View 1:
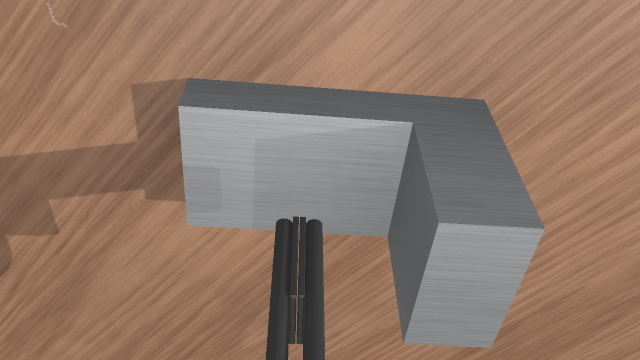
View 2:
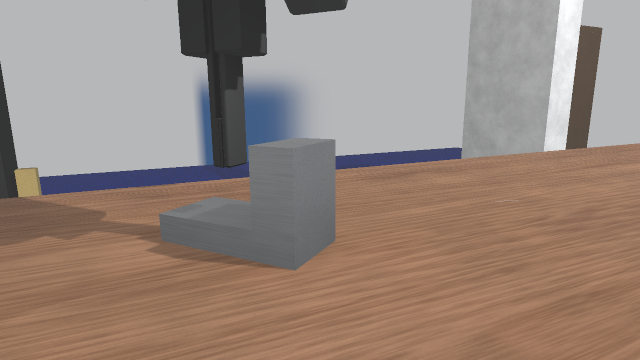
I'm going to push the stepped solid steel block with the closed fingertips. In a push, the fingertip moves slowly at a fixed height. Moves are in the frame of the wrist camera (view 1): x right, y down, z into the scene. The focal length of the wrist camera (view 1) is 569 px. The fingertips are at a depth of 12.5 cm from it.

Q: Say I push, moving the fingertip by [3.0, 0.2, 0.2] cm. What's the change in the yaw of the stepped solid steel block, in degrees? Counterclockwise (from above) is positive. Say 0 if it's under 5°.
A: 0

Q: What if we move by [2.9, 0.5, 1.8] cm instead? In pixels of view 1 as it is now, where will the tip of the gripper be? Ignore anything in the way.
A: [418, 250]

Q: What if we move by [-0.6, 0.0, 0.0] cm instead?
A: [272, 240]

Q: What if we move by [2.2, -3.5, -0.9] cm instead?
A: [404, 73]

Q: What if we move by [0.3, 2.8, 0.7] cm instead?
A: [310, 358]
